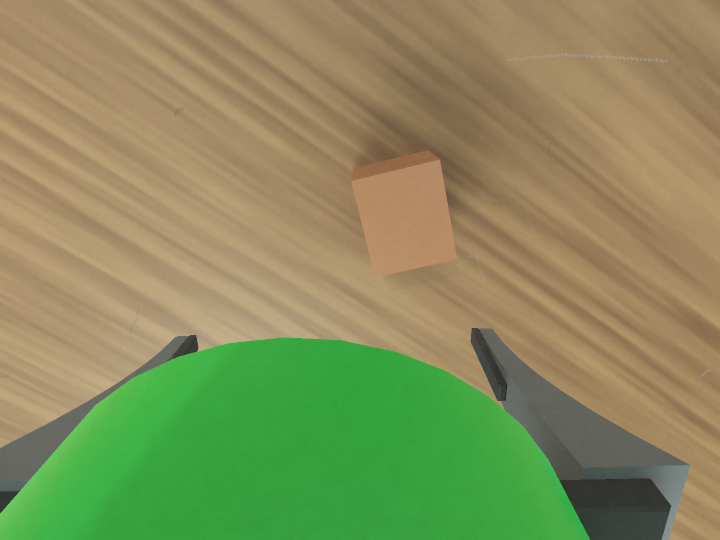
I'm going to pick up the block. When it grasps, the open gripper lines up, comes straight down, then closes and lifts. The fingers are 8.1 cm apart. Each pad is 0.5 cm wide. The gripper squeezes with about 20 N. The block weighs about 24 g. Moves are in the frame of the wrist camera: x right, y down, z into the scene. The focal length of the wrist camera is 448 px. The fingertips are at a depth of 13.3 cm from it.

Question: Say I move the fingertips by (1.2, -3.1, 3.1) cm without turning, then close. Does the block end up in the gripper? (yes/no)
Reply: yes

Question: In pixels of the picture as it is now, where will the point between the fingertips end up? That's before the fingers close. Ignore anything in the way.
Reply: (370, 240)

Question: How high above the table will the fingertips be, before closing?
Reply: 1.2 cm

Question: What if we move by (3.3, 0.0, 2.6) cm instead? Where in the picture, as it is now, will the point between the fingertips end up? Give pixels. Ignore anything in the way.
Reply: (431, 327)

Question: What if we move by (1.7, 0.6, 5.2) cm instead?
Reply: (382, 332)

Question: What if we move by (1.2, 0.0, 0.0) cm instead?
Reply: (372, 338)

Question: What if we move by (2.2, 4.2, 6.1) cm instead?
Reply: (393, 412)

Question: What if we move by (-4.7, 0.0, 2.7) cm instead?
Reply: (206, 326)

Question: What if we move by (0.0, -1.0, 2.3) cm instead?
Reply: (337, 298)
